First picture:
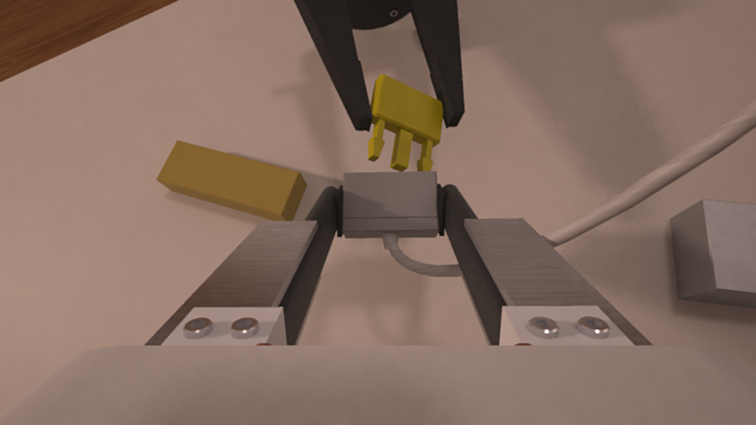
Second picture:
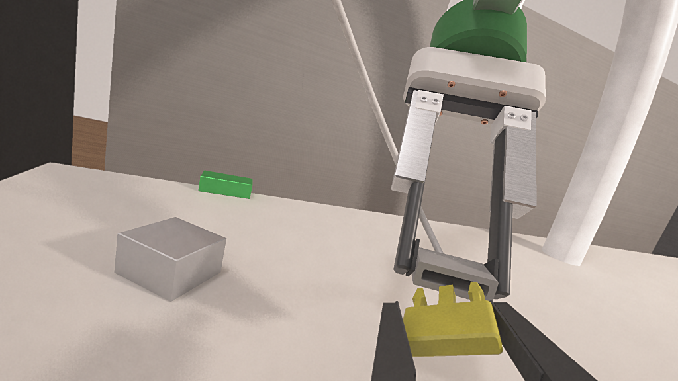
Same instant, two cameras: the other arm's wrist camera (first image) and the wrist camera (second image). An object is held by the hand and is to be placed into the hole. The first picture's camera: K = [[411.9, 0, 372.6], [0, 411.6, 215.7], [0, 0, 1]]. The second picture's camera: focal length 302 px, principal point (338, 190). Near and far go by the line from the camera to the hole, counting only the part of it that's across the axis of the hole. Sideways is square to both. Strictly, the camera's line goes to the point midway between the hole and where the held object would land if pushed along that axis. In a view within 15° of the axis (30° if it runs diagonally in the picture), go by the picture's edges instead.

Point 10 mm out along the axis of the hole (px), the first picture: (389, 156)
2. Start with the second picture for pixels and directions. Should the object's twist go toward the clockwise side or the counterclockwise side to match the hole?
clockwise
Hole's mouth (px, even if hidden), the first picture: (389, 177)
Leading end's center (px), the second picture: (447, 290)
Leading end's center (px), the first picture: (398, 168)
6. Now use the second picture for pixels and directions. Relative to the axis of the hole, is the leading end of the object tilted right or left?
Right
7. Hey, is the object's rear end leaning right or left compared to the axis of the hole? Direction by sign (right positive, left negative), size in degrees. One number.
-10.7
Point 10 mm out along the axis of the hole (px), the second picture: (459, 291)
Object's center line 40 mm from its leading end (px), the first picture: (409, 95)
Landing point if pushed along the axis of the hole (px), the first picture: (399, 179)
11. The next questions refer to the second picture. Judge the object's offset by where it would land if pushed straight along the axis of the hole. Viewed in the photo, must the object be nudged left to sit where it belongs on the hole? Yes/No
No
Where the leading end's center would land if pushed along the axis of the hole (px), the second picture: (445, 285)
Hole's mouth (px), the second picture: (454, 283)
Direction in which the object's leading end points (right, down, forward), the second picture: [0.33, -0.18, 0.93]
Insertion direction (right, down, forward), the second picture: [0.16, -0.12, 0.98]
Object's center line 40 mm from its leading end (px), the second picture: (447, 343)
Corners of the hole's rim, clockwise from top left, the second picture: (423, 268), (490, 286), (486, 297), (420, 280)
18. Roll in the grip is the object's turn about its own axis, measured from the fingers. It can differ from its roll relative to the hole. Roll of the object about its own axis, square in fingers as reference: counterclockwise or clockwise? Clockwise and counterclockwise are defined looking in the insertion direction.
Counterclockwise
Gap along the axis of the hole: 5.3 mm
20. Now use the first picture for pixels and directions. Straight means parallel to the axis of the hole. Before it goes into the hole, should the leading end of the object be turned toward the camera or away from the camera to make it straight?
away
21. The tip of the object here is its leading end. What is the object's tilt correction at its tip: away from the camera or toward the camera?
The tip needs 6.2° away from the camera.
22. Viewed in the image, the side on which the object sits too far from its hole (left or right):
Right
